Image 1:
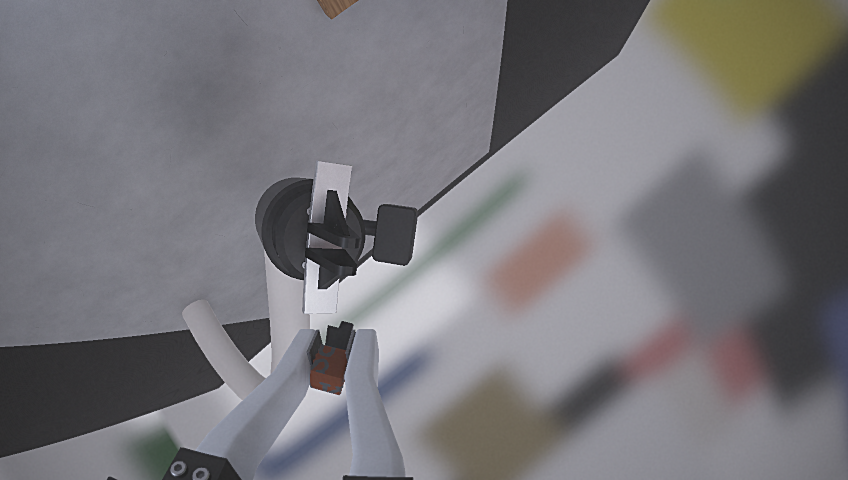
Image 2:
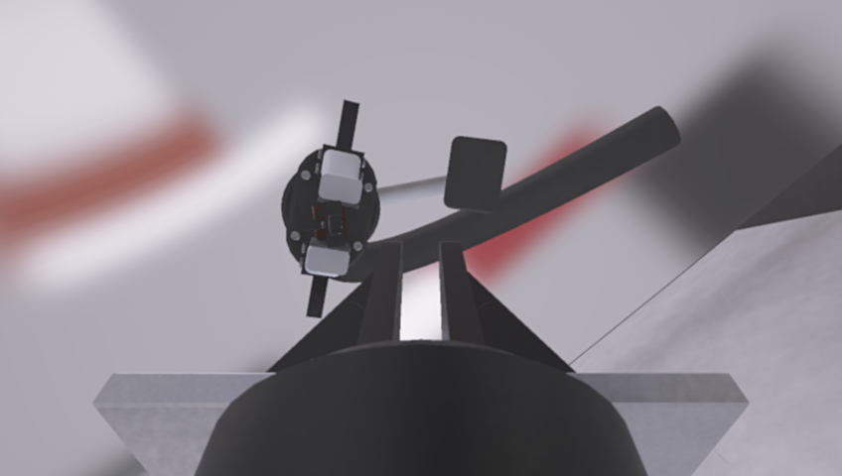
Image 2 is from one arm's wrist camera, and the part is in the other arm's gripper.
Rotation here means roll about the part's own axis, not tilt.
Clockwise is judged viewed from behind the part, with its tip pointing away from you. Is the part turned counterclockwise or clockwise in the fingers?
clockwise
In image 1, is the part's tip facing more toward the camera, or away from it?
away
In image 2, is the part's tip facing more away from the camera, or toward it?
toward
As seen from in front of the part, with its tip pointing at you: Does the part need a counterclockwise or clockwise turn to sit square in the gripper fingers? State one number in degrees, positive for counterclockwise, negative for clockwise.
-15.4
